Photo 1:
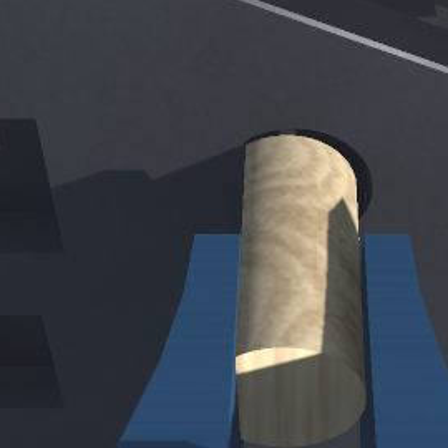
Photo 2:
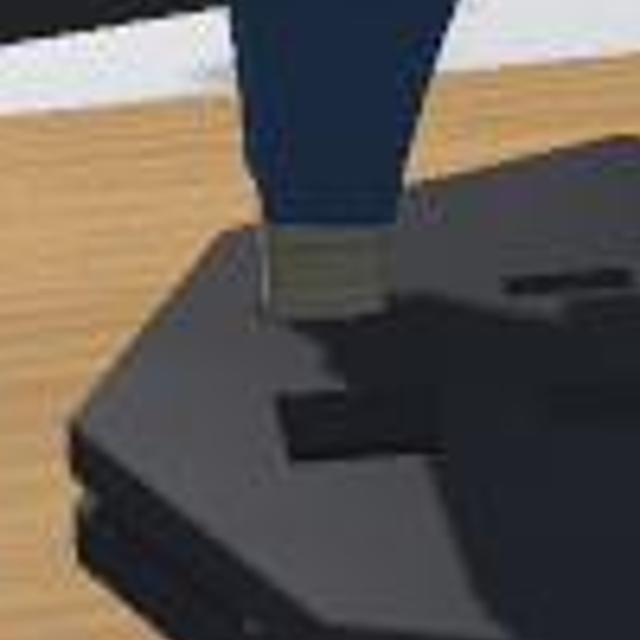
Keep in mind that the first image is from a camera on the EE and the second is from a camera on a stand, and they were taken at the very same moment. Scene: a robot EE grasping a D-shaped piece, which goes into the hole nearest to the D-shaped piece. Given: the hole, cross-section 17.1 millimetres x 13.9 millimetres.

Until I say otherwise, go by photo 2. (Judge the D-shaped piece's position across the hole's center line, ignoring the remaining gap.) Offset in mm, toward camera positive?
1 mm
